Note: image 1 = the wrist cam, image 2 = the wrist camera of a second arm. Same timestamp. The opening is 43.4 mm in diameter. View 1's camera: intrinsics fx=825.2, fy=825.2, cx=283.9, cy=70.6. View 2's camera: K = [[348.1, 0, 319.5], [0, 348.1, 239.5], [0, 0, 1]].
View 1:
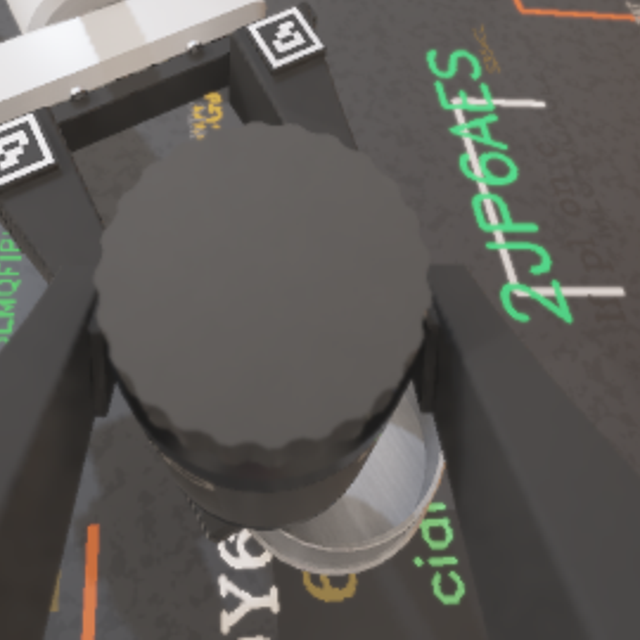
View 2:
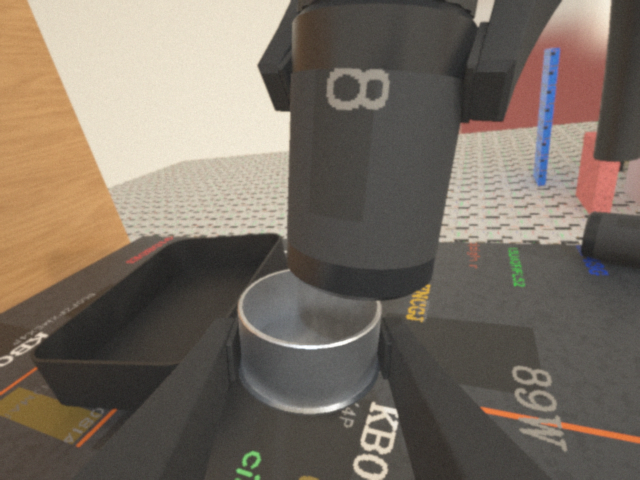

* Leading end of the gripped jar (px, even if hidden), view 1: (265, 408)
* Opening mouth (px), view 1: (337, 424)
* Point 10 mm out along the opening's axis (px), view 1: (341, 410)
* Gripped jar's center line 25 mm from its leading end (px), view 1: (265, 375)
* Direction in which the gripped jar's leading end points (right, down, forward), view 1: [-0.02, 0.56, 0.83]
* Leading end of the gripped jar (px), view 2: (357, 268)
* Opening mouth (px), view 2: (310, 299)
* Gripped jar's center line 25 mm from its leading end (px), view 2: (366, 183)
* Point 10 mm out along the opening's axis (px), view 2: (310, 272)
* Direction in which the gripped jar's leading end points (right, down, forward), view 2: [-0.06, 0.94, 0.34]
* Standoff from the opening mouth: 14.8 mm
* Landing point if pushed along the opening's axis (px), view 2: (354, 311)
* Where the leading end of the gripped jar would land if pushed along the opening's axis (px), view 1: (264, 429)

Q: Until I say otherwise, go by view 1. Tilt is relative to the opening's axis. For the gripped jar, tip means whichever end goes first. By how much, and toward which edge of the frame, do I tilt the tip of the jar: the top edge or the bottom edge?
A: 3.4° toward the bottom edge

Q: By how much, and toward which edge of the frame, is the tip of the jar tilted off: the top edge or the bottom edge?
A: 3.4° toward the top edge

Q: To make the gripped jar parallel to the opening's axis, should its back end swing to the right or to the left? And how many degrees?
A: Right, 0.6°

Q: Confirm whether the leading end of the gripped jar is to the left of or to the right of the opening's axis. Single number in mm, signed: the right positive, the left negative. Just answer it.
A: -15.1

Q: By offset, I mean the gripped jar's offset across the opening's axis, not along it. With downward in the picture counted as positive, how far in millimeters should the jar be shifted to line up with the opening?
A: -1.0 mm

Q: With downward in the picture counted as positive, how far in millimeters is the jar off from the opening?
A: +1.0 mm

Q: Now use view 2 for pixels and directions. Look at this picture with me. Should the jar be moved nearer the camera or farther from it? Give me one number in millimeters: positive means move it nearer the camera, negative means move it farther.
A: -5.3 mm
